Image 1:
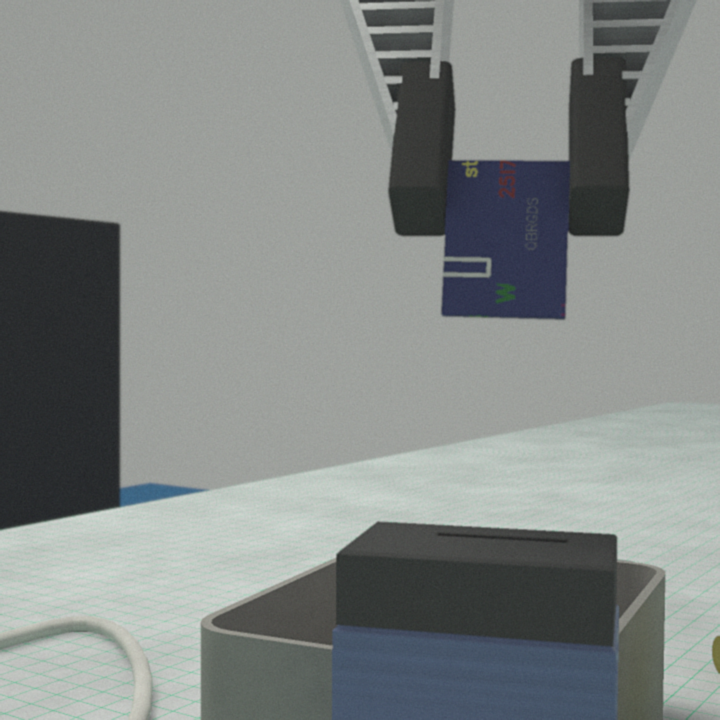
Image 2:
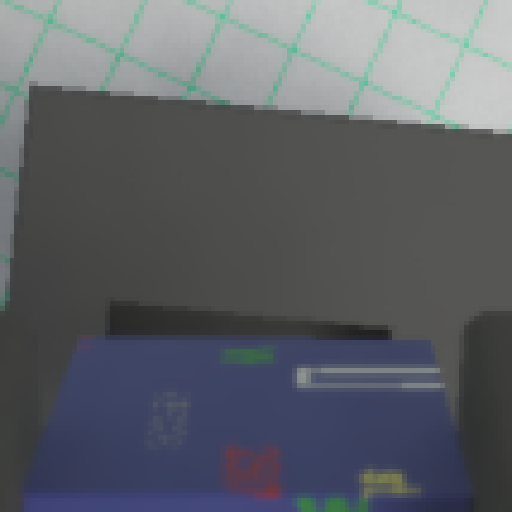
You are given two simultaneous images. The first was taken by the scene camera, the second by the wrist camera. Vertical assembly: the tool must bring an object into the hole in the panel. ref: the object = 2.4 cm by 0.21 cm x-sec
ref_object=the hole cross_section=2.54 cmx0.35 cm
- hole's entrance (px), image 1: (501, 537)
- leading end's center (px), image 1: (502, 317)
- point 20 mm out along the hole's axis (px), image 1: (502, 435)
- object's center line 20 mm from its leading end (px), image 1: (506, 219)
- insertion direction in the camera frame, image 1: [-0.01, 1.00, 0.04]
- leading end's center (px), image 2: (255, 352)
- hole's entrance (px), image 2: (248, 335)
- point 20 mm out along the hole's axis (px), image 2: (250, 341)
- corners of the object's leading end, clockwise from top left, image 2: (80, 336), (430, 338), (429, 368), (80, 365)
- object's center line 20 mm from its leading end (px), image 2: (250, 442)
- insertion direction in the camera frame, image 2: [-0.04, 0.06, 1.00]
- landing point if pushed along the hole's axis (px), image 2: (251, 336)
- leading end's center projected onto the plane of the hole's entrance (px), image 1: (500, 537)

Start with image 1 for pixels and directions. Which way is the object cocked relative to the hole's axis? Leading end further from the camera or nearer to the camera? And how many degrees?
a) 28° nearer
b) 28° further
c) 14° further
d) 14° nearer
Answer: d

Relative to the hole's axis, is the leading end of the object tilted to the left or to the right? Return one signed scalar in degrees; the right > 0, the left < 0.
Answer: -2

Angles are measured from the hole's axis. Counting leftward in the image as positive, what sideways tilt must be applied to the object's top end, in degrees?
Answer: 2°

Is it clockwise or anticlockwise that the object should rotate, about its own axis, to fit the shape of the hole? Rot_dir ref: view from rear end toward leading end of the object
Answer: clockwise

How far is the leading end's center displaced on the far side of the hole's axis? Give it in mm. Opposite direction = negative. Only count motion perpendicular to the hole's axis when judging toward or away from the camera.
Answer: 0
